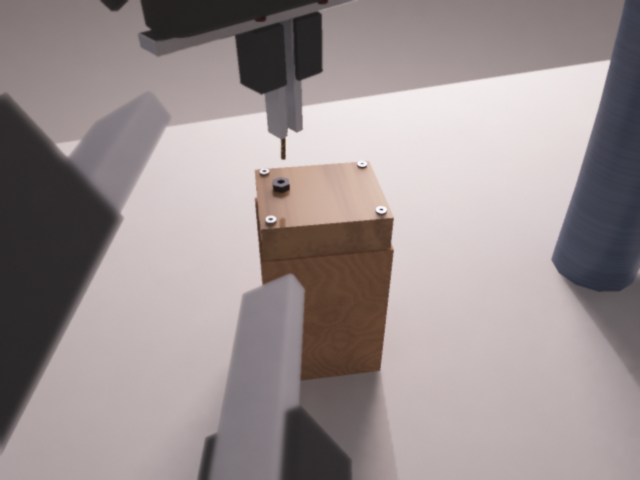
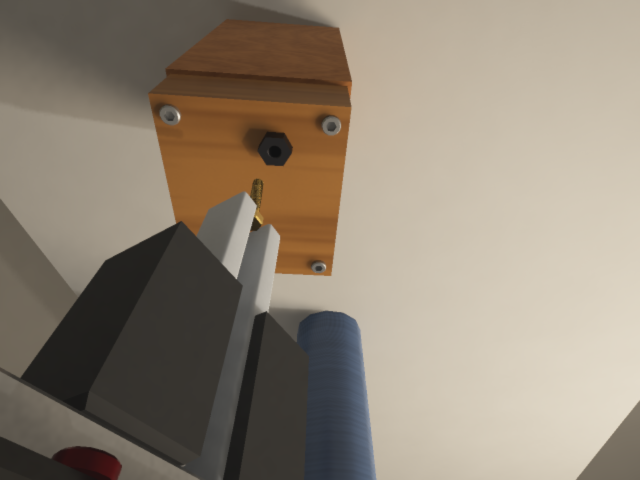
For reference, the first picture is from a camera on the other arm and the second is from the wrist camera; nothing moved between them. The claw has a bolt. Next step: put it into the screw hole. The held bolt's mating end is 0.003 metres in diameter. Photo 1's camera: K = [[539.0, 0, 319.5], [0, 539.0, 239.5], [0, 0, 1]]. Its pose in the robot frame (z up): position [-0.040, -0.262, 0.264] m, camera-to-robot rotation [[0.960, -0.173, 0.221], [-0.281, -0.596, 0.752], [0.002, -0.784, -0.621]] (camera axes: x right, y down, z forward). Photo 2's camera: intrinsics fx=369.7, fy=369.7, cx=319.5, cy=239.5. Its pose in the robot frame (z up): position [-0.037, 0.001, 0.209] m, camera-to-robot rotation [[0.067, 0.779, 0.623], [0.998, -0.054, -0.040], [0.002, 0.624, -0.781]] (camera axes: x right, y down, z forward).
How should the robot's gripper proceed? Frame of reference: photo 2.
Tilt the bolt's rear end 2° left, pivoting on its tip. Move the bolt 2 mm right and 2 mm closer to the camera. Then guide it straight in.

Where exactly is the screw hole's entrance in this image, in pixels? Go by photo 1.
(280, 181)

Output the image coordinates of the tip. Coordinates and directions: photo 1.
(283, 158)

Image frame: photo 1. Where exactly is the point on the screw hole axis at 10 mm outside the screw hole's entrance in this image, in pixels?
(280, 165)

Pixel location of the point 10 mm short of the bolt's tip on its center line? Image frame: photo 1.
(283, 141)

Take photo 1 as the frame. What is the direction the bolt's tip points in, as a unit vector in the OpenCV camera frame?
[-0.04, 0.80, 0.59]

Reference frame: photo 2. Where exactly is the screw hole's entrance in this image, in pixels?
(274, 152)

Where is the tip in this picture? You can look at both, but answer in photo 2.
(258, 182)

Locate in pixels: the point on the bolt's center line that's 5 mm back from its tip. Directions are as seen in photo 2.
(256, 193)

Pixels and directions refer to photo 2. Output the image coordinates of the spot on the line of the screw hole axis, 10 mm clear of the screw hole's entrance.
(271, 167)

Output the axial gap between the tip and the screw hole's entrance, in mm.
16

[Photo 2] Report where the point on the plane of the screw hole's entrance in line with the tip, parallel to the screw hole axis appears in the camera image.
(265, 156)

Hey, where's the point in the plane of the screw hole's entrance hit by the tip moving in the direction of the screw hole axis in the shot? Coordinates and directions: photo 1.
(284, 184)

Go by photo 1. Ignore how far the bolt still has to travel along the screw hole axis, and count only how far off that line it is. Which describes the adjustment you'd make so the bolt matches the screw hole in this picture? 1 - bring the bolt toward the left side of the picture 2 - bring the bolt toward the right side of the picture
1

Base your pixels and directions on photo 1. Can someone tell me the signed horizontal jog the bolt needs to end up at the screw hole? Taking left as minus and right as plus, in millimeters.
-2 mm
